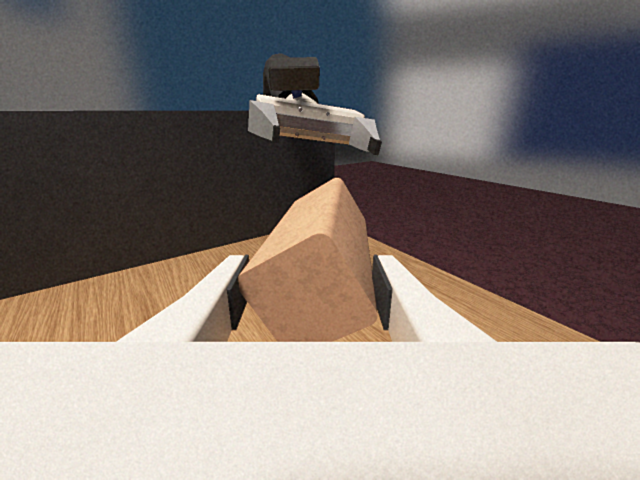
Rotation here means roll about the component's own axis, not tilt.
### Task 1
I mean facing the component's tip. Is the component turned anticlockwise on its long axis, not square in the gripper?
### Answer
No

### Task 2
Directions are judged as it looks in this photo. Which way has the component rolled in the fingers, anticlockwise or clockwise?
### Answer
Anticlockwise

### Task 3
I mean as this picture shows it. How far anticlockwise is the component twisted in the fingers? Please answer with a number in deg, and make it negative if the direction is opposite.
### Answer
32

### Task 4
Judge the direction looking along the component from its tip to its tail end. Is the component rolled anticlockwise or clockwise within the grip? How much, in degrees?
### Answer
Clockwise, 32 degrees
